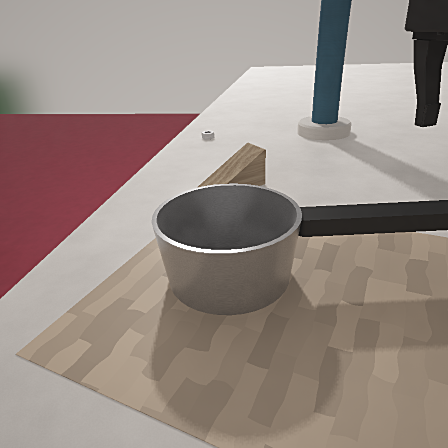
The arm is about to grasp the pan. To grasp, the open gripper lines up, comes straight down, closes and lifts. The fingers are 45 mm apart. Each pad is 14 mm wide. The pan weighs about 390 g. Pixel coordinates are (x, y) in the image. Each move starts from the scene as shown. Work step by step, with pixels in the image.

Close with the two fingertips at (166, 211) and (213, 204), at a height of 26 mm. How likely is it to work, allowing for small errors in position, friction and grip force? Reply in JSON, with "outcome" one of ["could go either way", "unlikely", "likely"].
Way in: clear.
Between the pads: nothing. They close 15 mm to the side of it.
Answer: {"outcome": "unlikely"}

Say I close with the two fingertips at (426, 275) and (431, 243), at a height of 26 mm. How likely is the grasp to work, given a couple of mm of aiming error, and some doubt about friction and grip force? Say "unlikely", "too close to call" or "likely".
Way in: a finger hits the pan at (445, 214).
Answer: unlikely
